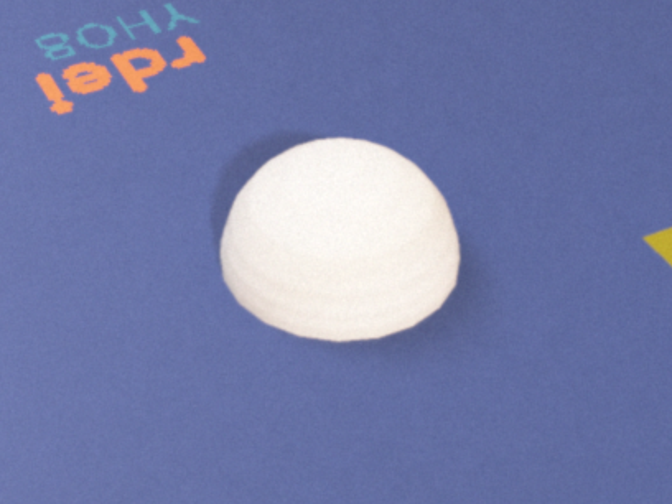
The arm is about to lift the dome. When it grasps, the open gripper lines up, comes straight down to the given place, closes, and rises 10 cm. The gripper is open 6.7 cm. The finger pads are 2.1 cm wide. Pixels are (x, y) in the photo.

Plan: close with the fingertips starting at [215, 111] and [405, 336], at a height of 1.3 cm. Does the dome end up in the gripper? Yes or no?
No
